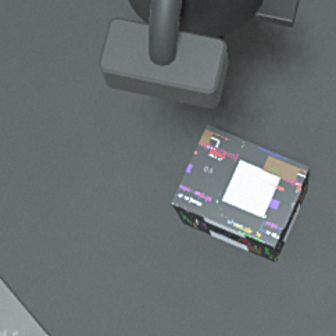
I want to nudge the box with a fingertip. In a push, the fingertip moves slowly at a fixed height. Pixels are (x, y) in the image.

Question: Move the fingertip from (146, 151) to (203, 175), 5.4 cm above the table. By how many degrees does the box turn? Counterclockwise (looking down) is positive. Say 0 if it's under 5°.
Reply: 0
